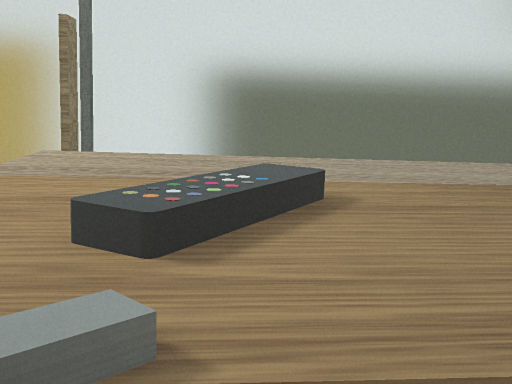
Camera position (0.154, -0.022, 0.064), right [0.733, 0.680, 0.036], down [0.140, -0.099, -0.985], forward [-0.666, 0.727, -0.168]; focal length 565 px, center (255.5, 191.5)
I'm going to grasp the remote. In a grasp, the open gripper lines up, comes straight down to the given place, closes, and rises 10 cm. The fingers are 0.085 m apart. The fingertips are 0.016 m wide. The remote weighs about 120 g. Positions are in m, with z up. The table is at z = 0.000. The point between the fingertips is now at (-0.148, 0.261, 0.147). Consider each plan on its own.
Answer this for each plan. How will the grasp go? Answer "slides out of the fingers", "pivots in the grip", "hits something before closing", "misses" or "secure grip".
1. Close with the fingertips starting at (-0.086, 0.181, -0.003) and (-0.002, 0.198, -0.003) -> hits something before closing
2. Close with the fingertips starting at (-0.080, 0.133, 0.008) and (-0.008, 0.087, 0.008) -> slides out of the fingers
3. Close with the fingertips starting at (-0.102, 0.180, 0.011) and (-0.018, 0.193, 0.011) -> secure grip
